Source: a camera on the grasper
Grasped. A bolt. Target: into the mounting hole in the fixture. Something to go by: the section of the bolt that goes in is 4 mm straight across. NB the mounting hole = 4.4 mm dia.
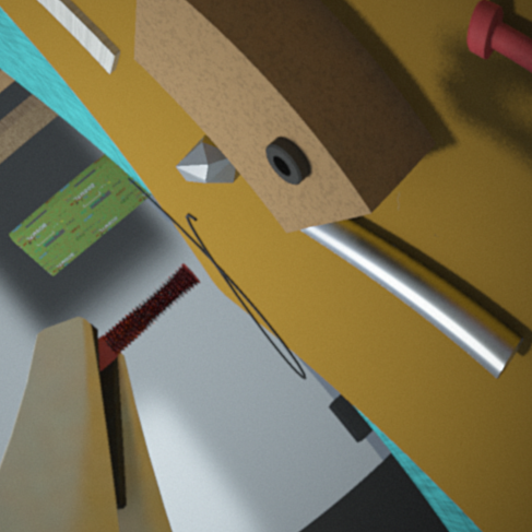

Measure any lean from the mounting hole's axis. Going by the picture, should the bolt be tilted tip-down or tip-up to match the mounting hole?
tip-down
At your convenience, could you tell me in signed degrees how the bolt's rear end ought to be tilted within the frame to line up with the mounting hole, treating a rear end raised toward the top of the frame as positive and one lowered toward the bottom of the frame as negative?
+3°
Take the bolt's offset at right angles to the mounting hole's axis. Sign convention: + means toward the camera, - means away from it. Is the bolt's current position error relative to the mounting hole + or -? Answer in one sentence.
The error is +.
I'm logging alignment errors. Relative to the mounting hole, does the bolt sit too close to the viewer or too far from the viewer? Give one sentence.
It sits too close to the viewer.
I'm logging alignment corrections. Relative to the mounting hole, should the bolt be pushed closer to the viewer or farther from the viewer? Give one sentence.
It should be pushed farther from the viewer.
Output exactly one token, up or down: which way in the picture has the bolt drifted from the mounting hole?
down
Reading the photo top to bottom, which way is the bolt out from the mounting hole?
Toward the bottom
